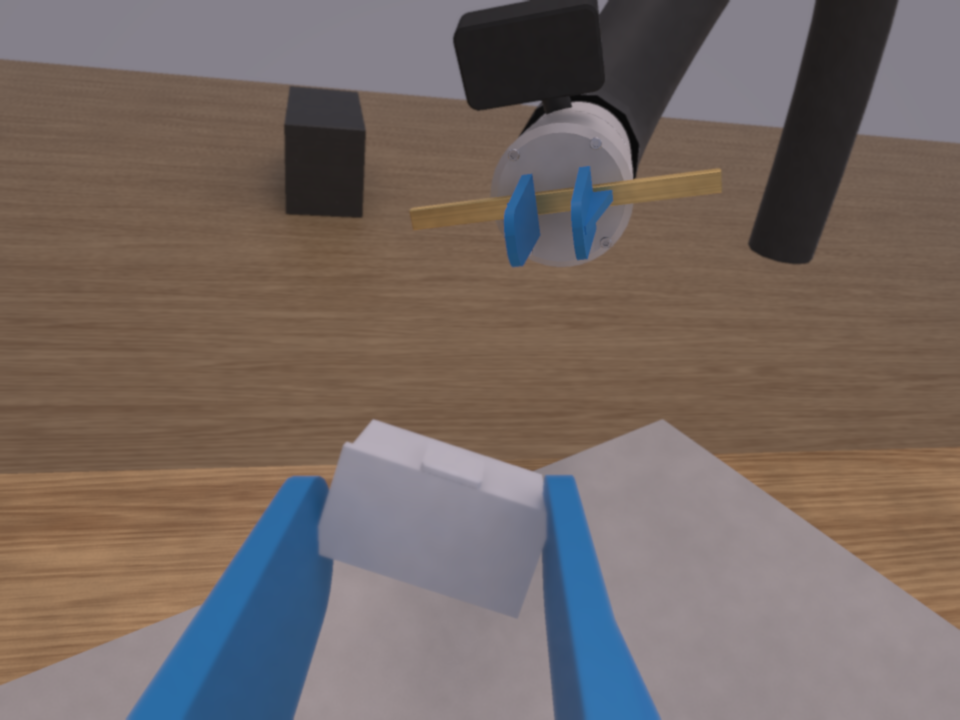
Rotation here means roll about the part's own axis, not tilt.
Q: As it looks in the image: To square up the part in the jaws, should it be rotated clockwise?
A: no
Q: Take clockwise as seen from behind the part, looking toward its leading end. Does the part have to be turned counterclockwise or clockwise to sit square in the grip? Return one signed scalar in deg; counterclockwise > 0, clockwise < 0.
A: 18.6
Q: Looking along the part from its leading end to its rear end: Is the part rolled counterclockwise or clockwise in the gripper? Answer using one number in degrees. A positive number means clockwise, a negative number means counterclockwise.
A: -18.6
